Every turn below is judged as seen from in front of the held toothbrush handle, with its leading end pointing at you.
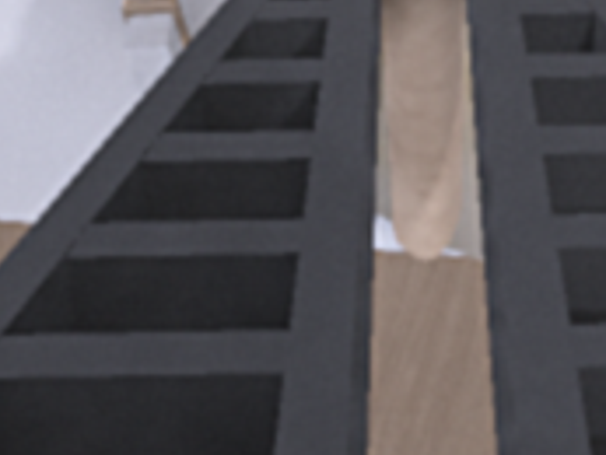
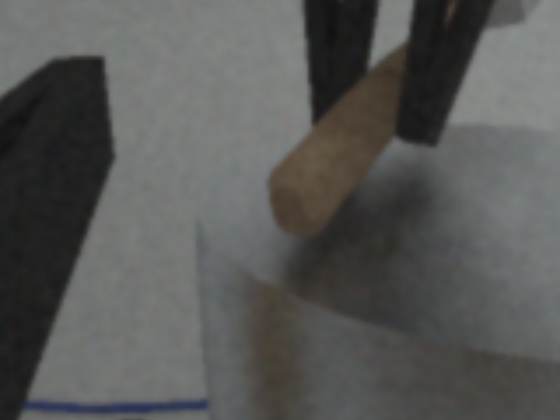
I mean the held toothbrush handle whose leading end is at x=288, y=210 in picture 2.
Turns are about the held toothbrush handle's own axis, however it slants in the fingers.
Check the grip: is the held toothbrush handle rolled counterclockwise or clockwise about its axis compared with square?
Counterclockwise
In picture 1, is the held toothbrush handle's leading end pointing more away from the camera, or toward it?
Away
